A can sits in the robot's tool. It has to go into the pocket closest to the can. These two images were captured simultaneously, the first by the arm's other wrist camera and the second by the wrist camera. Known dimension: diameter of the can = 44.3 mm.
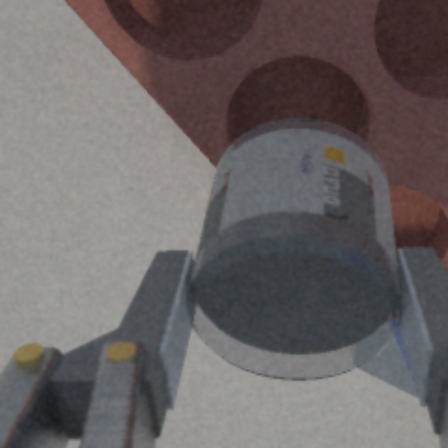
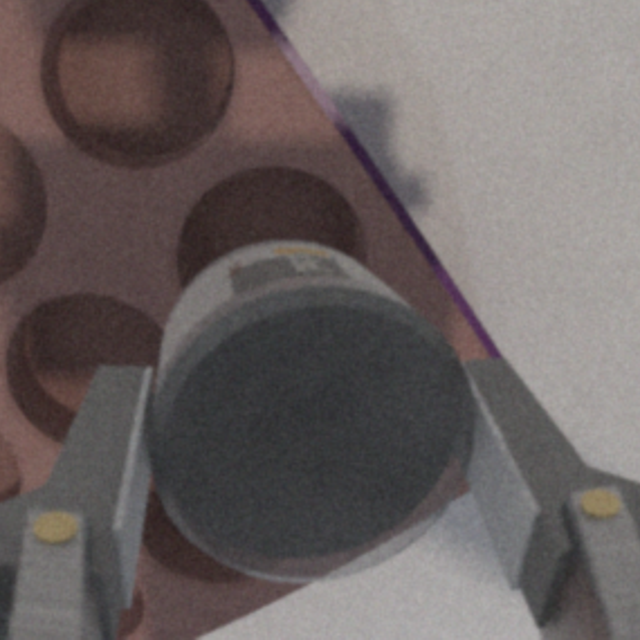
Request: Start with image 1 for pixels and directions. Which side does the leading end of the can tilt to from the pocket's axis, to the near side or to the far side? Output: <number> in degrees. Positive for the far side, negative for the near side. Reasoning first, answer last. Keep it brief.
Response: If it were straight, the can would be seen about 31° from end-on
It's seen about 38° from end-on
Its tail end leans 38 - 31 = 7° to the far side, so its leading end points to the near side
=> -7

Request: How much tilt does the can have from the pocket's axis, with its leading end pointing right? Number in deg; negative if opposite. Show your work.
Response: Leading end at (300, 189)
30 mm back along its center line: (296, 272)
If it were straight, that would be at (302, 260)
The difference has a component of 7.2 px left
At about 4.56 px/mm, that's 7.2 / 4.56 = 1.6 mm
Its tail end leans asin(1.6 / 30) = 3° that way, so its leading end points right
=> 3

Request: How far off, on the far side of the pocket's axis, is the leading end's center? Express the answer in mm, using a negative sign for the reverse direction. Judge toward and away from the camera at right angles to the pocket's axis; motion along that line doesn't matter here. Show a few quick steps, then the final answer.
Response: Image 1: leading end at (300, 189), pocket at (298, 130)
Image 2: leading end at (282, 355), pocket at (272, 262)
Let g be the gap along the axis, d the offset away from image 1's camera, and s the offset to the right in image 1
s ≈ 0.3 mm
In image 1 it looks 14.9 mm out along the axis: 0.43 g + 0.9 d = 14.9
In image 2 it looks 17.5 mm out along the axis: 0.29 g - 0.95 d - 0.14 s = 17.5
Solving: g = 44.7 mm, d = -4.8 mm
=> -4.8
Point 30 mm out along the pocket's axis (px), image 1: (299, 176)
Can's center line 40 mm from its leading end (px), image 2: (314, 439)
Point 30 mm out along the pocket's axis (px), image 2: (279, 305)
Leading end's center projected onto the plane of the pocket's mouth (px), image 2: (271, 280)
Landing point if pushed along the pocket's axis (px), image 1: (298, 116)

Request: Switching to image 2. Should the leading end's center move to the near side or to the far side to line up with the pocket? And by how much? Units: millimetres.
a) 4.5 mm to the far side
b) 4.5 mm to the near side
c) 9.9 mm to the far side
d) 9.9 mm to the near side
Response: b

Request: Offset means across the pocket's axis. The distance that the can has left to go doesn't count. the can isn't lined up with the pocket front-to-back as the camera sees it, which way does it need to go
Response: forward, toward the camera
